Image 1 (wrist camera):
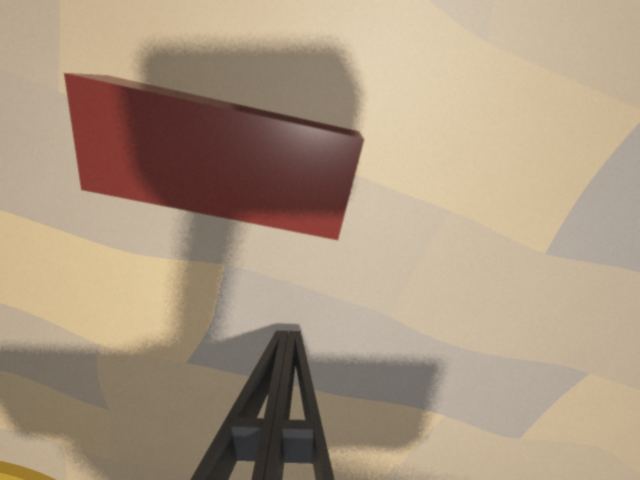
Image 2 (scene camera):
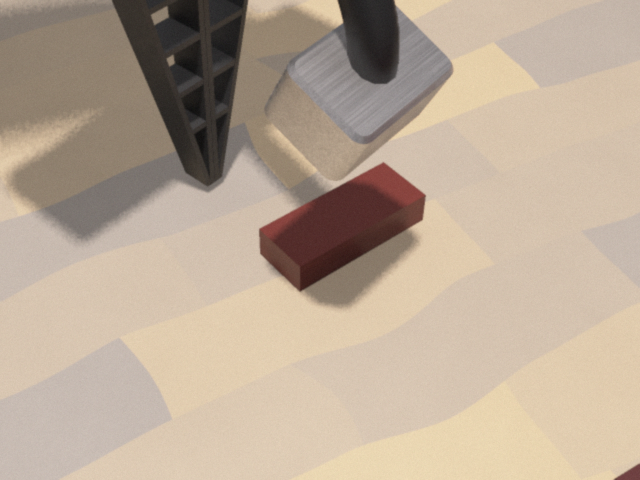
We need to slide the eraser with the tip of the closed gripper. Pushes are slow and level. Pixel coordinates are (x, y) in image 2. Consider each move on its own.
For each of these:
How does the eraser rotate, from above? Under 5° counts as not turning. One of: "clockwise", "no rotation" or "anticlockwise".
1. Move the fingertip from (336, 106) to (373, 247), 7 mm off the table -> clockwise
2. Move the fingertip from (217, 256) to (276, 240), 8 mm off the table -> no rotation
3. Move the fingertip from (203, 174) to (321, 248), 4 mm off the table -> anticlockwise
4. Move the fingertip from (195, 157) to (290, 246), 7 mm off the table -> anticlockwise
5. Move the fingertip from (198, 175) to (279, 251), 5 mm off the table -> anticlockwise
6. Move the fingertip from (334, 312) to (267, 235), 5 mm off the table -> clockwise
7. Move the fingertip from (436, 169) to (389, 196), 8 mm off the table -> no rotation
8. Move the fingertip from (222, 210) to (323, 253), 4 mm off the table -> anticlockwise
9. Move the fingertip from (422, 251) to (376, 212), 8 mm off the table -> anticlockwise
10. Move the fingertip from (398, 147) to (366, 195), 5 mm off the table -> no rotation
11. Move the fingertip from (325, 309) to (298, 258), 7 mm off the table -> clockwise
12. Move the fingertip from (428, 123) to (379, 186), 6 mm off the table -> no rotation
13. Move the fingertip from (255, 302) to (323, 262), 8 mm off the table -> anticlockwise
